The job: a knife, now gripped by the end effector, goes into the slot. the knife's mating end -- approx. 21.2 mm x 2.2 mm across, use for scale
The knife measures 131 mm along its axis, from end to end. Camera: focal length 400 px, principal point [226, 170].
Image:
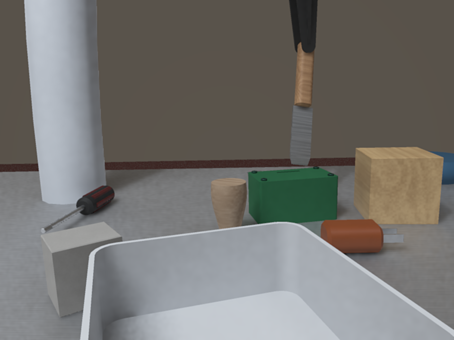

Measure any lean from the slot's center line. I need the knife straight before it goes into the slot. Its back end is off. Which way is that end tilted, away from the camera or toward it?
Away from the camera.
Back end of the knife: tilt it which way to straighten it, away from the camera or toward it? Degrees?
Toward the camera, 21°
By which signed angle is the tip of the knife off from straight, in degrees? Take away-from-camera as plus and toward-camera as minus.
-21°
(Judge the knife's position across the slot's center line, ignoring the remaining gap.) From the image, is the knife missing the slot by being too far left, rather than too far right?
No
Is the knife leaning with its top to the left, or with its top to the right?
Top to the right
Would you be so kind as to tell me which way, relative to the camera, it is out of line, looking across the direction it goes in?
Away from the camera
